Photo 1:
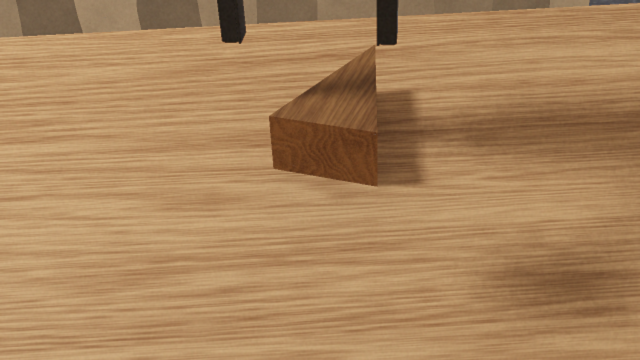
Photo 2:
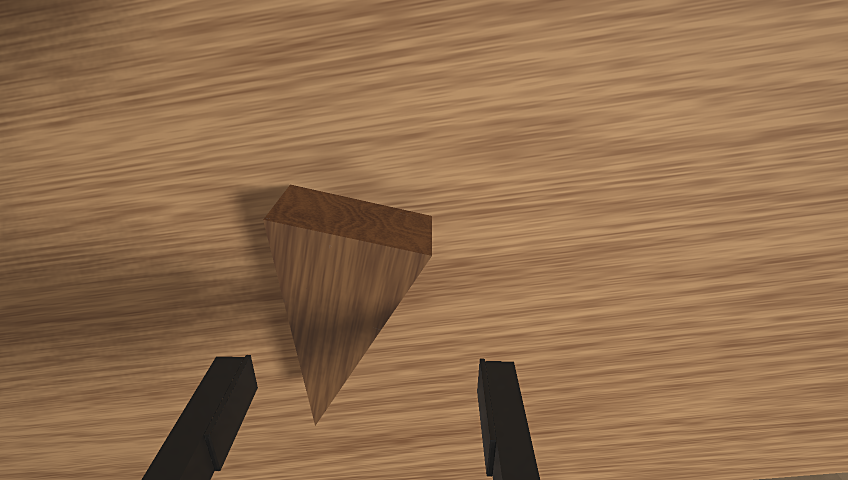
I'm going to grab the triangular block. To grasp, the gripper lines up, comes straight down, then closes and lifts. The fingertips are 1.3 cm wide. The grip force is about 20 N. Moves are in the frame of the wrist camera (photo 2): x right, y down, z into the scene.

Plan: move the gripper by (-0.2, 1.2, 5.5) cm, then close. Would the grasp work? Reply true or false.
true
